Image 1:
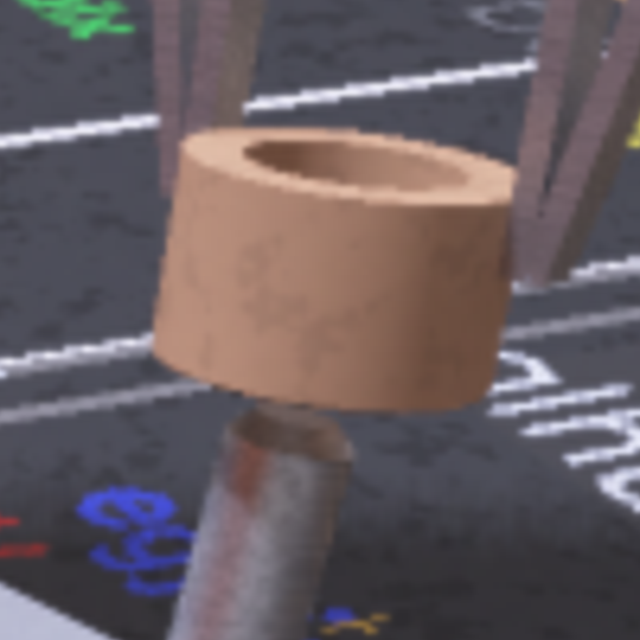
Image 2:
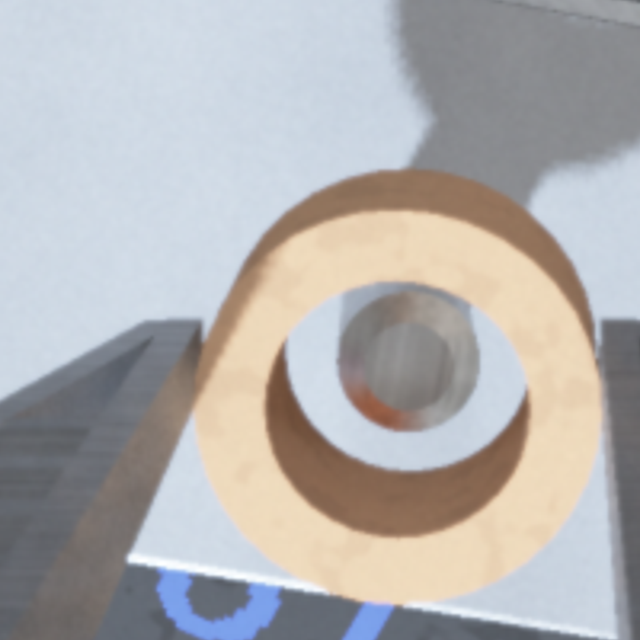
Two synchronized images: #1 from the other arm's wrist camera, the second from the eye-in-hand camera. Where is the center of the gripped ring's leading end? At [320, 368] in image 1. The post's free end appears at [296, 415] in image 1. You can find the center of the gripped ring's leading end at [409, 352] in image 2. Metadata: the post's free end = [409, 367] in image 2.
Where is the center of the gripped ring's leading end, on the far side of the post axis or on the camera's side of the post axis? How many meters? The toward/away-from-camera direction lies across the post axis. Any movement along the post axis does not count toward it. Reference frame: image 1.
far side, 0.0015 m
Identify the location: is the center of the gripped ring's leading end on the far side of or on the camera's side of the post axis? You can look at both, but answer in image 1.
far side
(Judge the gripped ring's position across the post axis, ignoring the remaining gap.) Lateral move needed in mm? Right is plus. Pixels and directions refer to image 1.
-0.8 mm
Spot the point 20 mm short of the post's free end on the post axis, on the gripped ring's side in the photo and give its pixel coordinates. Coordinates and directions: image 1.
[365, 161]
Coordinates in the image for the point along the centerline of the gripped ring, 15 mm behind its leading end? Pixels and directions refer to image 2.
[398, 407]
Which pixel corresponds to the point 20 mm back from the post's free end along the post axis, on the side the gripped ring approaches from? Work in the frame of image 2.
[413, 421]
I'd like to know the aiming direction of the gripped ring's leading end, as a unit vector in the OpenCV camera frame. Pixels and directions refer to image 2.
[0.00, -0.23, 0.97]
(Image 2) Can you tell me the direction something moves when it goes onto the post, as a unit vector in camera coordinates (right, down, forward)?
[-0.06, -0.16, 0.98]
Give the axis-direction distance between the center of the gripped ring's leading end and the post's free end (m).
0.0037 m
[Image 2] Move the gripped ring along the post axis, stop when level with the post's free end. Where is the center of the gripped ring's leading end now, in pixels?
[408, 343]
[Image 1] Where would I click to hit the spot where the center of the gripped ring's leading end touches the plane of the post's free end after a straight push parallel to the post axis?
[307, 413]
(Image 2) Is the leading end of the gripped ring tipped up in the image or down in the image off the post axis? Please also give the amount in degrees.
up, 4°
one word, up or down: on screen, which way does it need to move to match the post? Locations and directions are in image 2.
down
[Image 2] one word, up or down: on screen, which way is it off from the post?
up
